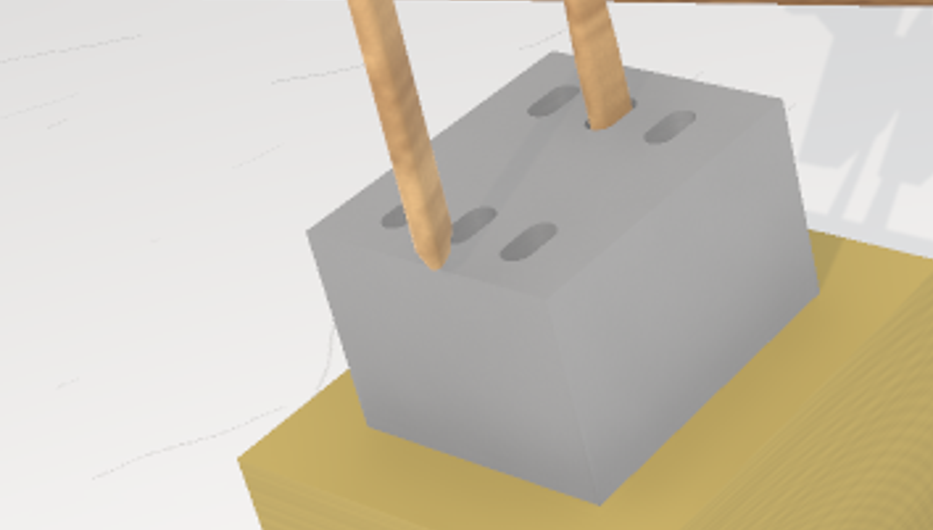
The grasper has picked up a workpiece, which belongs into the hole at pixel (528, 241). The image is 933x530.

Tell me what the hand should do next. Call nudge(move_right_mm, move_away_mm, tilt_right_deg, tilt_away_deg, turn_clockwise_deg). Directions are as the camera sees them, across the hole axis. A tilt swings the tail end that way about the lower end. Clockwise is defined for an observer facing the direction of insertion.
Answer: nudge(12.8, 2.6, -1, 3, 23)
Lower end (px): [439, 259]
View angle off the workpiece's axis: 56.1°
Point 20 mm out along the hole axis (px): [498, 124]
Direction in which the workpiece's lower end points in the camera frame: [0.11, 0.85, 0.52]
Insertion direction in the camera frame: [0.14, 0.87, 0.48]
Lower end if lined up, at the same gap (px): [524, 225]
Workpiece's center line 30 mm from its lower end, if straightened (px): [387, 77]
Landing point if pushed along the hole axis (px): [444, 275]
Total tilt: 3.1°
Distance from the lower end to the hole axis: 13 mm
